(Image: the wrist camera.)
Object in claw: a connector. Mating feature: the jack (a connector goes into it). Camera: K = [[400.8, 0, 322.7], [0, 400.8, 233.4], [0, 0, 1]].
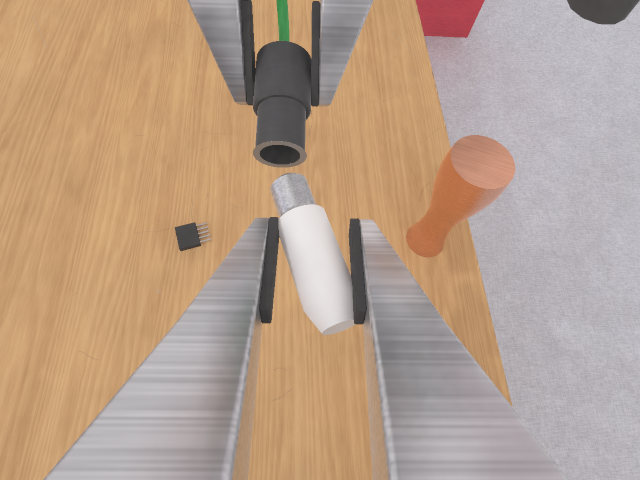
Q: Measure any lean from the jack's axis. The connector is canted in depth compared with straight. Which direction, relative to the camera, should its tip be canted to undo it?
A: Toward the camera

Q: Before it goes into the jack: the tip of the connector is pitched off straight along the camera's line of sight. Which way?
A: Away from the lens

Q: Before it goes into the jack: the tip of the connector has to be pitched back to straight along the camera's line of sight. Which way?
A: Toward the lens

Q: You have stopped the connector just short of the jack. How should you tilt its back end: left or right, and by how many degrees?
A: Left, 18°

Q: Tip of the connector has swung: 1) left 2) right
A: 1

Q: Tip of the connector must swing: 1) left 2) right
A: 2

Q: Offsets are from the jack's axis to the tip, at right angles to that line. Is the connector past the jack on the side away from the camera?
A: Yes

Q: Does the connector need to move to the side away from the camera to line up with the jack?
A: No

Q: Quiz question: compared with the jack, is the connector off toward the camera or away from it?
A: Away from it

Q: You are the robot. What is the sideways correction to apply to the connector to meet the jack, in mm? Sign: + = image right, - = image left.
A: -2.4 mm

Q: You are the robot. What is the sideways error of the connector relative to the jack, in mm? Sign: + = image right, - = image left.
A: +2.4 mm
